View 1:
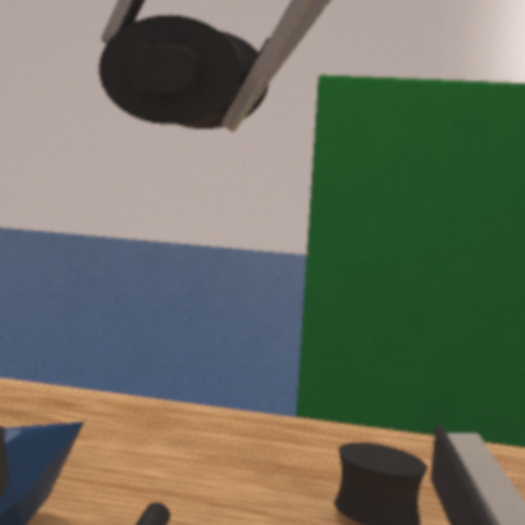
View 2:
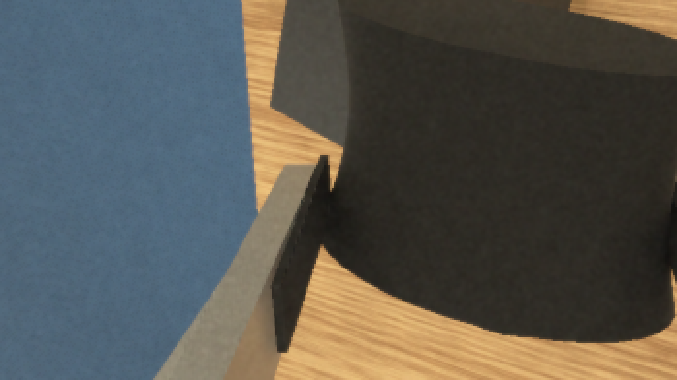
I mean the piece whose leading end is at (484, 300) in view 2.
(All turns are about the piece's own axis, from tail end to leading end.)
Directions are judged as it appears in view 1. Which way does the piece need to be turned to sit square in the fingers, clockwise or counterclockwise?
clockwise
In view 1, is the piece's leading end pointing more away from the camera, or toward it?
toward
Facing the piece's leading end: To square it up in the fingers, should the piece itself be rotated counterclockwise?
no
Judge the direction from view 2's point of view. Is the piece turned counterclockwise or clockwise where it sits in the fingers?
clockwise
